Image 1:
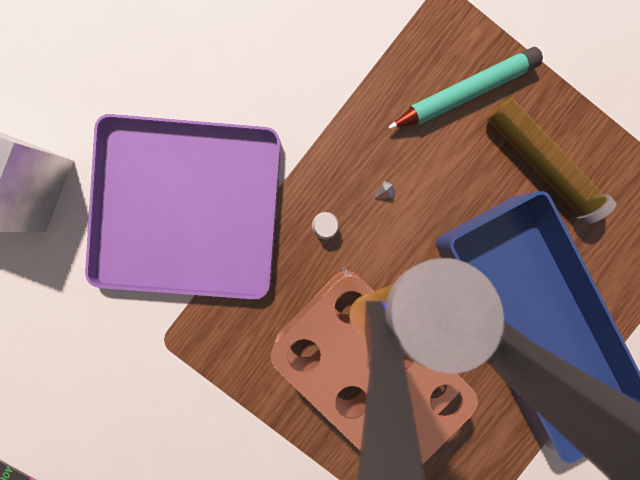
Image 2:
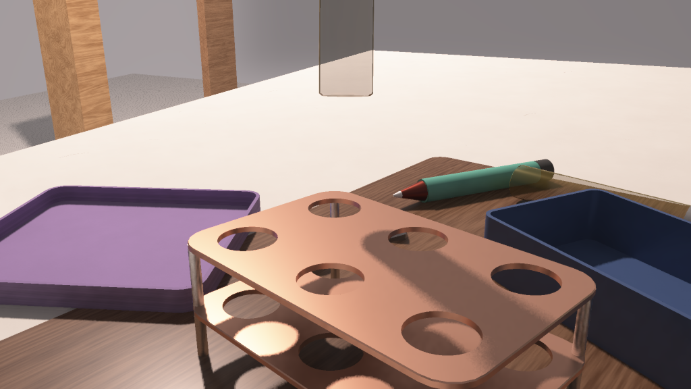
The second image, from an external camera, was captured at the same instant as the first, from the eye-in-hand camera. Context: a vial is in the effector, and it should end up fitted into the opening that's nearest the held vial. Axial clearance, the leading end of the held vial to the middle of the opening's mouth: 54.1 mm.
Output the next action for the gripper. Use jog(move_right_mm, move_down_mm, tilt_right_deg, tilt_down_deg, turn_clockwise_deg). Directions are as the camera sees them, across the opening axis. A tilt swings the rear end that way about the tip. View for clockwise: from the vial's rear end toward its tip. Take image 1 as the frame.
jog(-5.6, 6.4, 0, 13, 0)
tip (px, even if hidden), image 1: (369, 315)
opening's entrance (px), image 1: (351, 307)
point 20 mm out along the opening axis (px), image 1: (354, 313)
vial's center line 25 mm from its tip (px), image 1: (377, 315)
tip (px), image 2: (345, 95)
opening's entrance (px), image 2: (334, 207)
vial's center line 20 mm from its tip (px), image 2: (346, 52)
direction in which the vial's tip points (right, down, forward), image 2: [-0.01, 0.99, 0.11]
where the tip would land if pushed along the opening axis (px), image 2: (346, 203)
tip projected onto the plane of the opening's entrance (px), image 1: (358, 299)
